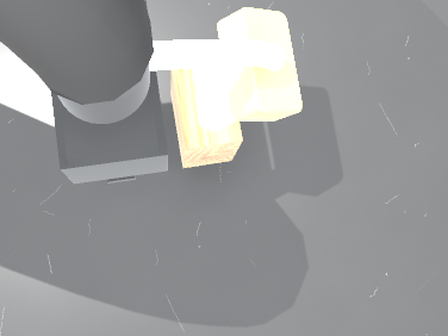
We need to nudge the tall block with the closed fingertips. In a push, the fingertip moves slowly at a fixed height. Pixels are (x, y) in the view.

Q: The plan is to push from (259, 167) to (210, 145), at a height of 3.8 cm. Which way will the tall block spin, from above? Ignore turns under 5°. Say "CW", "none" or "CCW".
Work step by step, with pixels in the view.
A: In the view, it goes mostly left.
The center of mass is at (203, 114).
The push's line passes below the center of mass.
Pushing left, below the center of mass, turns it clockwise.
Answer: CW
